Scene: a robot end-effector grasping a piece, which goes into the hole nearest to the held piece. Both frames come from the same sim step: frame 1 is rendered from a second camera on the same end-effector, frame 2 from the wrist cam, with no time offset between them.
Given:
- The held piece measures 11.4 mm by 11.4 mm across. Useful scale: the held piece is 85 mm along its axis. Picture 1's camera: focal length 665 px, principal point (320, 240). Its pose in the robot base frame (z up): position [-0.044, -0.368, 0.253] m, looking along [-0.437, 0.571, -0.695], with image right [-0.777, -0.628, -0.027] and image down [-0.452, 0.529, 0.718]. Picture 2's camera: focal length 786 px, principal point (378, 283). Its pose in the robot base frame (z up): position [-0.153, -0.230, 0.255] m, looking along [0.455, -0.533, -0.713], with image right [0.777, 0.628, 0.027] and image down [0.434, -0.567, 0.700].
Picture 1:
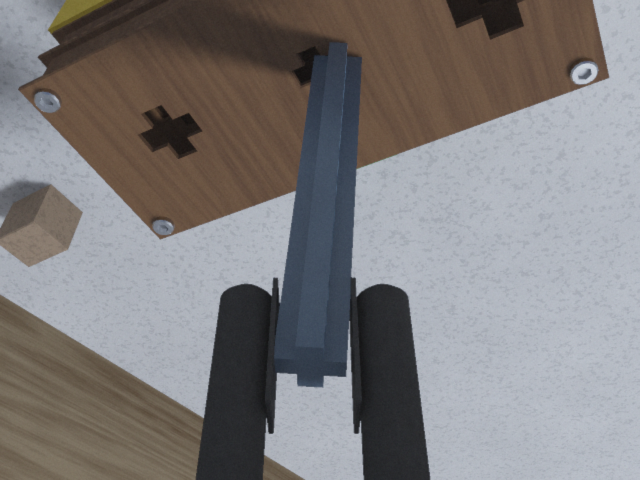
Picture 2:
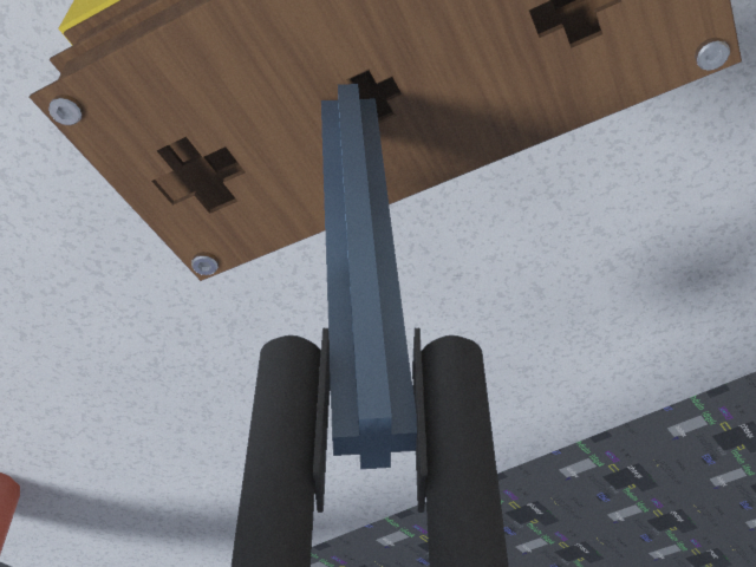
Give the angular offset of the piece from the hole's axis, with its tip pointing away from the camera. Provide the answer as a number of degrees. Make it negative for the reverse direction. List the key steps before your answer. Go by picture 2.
If it were straight, the piece would be seen about 32° from end-on
It's seen about 31° from end-on
Its back end leans 32 - 31 = 1° nearer to the camera, so its tip points further from the camera
Answer: 1
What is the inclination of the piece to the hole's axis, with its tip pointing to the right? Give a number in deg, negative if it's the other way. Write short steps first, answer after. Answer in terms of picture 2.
Tip at (348, 108)
50 mm back along its center line: (361, 266)
If it were straight, that would be at (348, 271)
The difference has a component of 12.8 px to the right
At about 6.03 px/mm, that's 12.8 / 6.03 = 2.1 mm
Its back end leans asin(2.1 / 50) = 2° that way, so its tip points to the left
Answer: -2
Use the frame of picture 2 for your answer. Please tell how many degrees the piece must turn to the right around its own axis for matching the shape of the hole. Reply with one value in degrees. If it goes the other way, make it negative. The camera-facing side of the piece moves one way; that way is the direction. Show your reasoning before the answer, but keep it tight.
Across its tip, its midline runs from (321, 109) to (375, 107)
Matched to the hole, that would run from (324, 119) to (372, 96)
So it's rolled about 26° to the right
Answer: -26
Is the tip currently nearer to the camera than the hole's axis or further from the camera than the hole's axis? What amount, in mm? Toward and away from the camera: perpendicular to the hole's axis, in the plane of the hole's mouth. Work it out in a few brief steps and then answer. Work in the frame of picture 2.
Picture 2: tip at (348, 108), hole at (371, 98)
Picture 1: tip at (338, 63), hole at (317, 70)
Let g be the gap along the axis, d the offset away from picture 2's camera, and s the offset to the right in picture 2
s ≈ -5.0 mm
In picture 2 it looks 2.0 mm out along the axis: 0.52 g + 0.85 d + 0.02 s = 2.0
In picture 1 it looks -1.8 mm out along the axis: 0.53 g - 0.85 d + 0.05 s = -1.8
Solving: g = 0.5 mm, d = 2.2 mm
Answer: further, 2.2 mm
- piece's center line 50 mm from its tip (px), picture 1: (324, 208)
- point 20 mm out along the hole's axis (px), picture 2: (374, 153)
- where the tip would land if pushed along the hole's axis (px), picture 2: (348, 107)
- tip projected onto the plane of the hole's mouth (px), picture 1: (338, 62)
